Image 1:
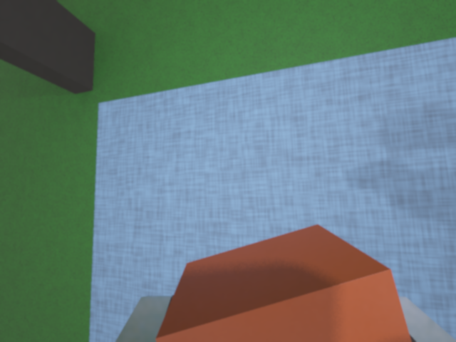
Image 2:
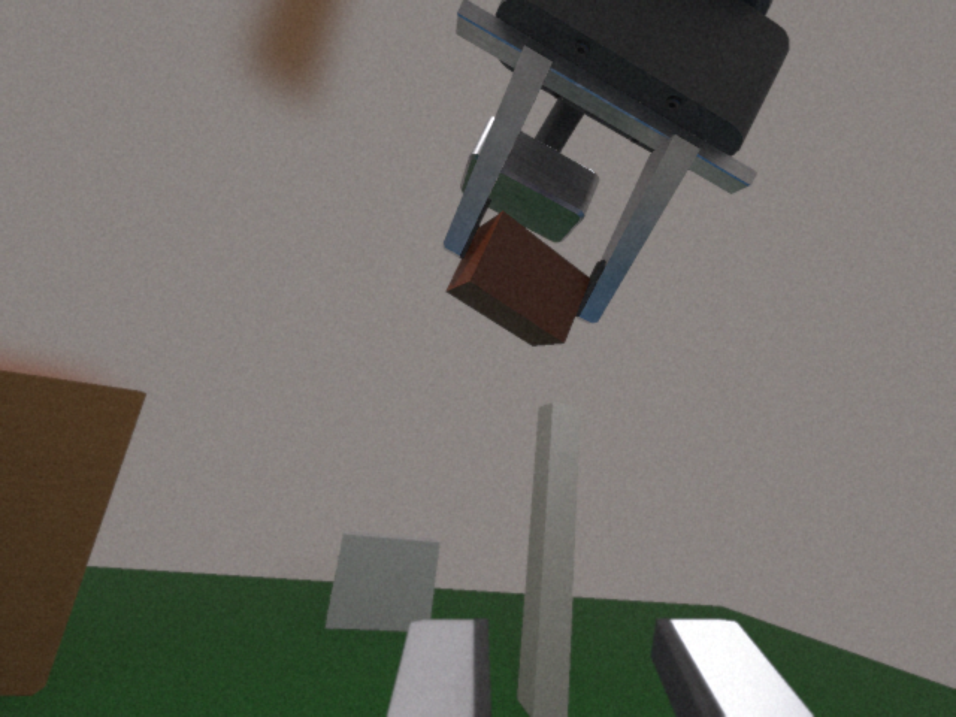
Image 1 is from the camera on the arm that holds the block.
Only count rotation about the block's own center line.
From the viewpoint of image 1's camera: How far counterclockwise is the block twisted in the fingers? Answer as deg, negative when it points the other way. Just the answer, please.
+17
